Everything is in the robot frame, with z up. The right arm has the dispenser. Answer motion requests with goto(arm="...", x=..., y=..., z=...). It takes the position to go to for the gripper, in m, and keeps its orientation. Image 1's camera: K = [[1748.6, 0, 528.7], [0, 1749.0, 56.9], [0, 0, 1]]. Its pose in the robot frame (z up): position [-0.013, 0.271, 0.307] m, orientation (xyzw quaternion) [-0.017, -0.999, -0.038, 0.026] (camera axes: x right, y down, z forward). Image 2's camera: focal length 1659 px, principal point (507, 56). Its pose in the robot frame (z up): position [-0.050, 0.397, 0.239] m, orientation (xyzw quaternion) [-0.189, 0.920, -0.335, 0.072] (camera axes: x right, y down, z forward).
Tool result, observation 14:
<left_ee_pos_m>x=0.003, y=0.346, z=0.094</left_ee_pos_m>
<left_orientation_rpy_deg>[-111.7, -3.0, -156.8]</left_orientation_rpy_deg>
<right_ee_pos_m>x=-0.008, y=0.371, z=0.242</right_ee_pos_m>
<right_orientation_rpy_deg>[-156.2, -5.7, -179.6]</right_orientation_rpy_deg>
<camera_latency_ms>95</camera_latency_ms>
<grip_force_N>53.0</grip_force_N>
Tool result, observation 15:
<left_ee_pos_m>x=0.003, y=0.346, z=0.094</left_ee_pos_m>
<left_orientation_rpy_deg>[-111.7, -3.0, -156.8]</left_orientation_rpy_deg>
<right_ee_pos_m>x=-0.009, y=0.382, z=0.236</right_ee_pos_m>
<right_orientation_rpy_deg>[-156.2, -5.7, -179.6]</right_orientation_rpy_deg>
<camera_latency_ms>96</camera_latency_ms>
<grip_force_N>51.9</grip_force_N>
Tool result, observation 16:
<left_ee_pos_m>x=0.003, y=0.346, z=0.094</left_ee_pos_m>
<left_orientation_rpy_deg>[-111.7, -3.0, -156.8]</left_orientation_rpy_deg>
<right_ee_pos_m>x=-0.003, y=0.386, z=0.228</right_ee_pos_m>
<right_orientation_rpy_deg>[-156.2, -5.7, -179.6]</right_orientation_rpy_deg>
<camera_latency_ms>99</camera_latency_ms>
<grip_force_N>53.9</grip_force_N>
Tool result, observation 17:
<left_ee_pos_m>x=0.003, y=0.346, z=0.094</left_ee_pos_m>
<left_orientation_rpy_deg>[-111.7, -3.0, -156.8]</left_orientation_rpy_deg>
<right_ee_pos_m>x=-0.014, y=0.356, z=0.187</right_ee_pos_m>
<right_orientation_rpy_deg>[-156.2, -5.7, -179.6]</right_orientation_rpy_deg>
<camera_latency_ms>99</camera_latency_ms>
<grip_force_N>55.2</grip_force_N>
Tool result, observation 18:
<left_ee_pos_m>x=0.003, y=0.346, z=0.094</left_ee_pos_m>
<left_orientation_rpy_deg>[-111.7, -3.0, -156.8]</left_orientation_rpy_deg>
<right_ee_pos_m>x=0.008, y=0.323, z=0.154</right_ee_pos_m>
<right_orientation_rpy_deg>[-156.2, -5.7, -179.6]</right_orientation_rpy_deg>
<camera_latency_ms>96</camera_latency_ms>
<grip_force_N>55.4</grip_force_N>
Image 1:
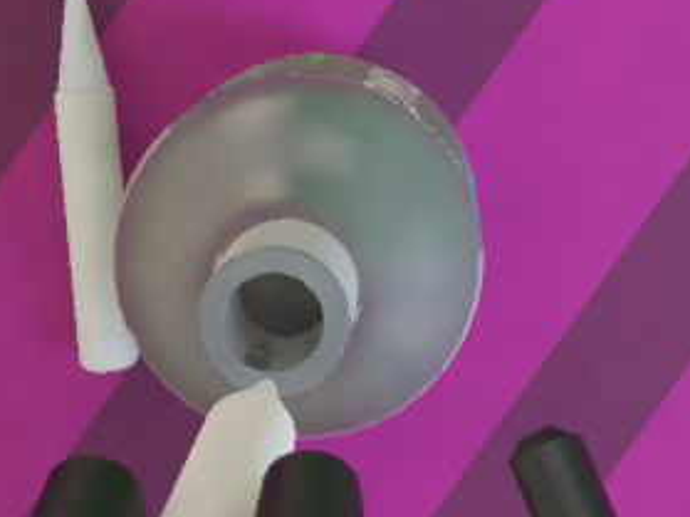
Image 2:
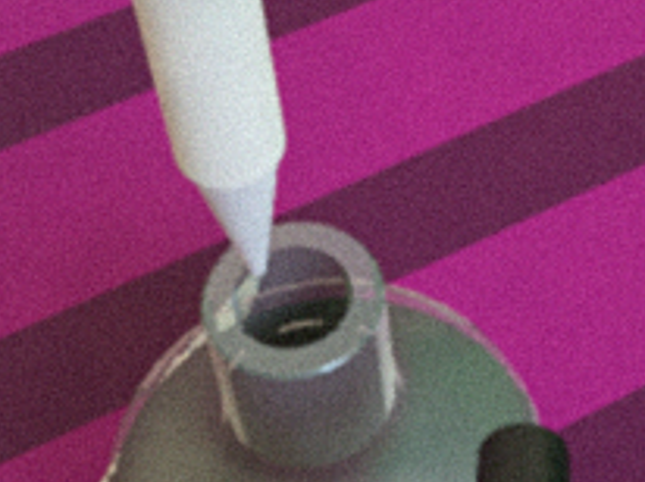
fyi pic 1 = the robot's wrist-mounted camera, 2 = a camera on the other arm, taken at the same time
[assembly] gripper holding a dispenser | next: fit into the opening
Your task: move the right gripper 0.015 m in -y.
goto(arm="right", x=0.008, y=0.308, z=0.154)
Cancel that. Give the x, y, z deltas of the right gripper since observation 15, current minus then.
x=0.017, y=-0.059, z=-0.082
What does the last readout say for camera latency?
96 ms
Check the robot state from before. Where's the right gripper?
x=0.008, y=0.323, z=0.154
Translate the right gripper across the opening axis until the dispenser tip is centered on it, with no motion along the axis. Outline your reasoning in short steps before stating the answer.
Now at x=0.008, y=0.323, z=0.154
Move by x=0.000, y=-0.005, z=0.000
x: 0.008 + 0.000 = 0.008
y: 0.323 - 0.005 = 0.318
z: 0.154 + 0.000 = 0.154
Answer: goto(arm="right", x=0.008, y=0.318, z=0.154)
